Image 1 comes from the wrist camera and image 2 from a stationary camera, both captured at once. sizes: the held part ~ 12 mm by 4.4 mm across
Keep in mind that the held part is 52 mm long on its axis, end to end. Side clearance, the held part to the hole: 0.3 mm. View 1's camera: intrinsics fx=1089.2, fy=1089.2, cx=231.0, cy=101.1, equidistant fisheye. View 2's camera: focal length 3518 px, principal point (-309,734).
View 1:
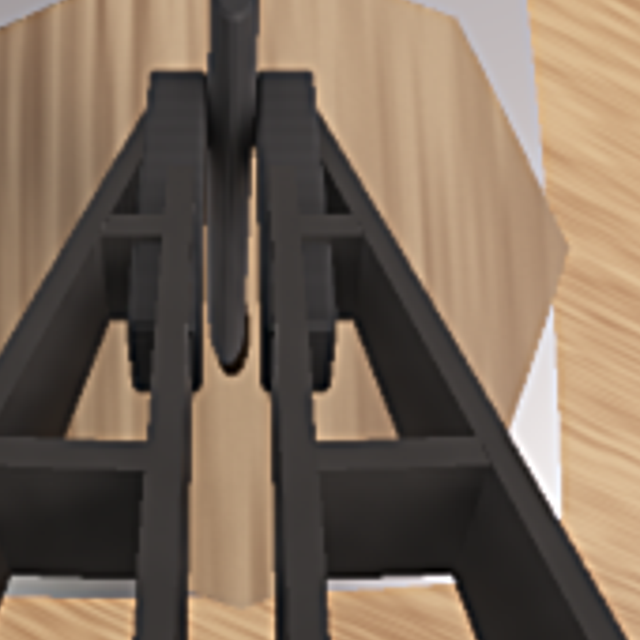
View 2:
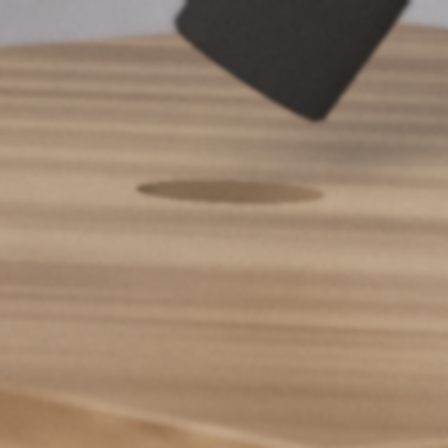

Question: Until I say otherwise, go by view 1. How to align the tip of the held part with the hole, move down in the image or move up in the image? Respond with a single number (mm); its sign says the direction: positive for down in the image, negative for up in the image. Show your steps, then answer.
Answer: Leading end at (226,321), hole at (230,327)
Gap along the axis ≈ 7.9 mm
Pushed straight in, it lands at (226,322)
Its miss has a component of 5.0 px up in the image
Scale that way ≈ 7.99 px/mm
Offset = 5.0 / 7.99 = 0.6 mm
Answer: 0.6
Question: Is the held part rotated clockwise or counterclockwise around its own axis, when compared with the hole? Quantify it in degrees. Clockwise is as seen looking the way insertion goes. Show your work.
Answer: Across its leading end, its midline runs from (211,321) to (241,321)
Matched to the hole, that would run from (211,321) to (241,320)
So it's rolled about 2° clockwise
Answer: Clockwise, 2°
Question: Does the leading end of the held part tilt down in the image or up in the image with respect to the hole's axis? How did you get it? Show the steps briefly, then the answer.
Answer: Leading end at (226,321)
30 mm back along its center line: (230,150)
If it were straight, that would be at (225,315)
The difference has a component of 170.2 px up in the image
At about 10.71 px/mm, that's 170.2 / 10.71 = 15.9 mm
Its tail end leans asin(15.9 / 30) = 32° that way, so its leading end points down in the image
Answer: Down
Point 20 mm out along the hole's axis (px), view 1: (230,325)
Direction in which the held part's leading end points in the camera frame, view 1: [-0.02, 0.70, 0.71]
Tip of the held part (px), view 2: (245,74)
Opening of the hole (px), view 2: (229,191)
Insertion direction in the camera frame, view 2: [0.02, 0.89, 0.46]
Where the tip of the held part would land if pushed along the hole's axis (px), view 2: (240,189)
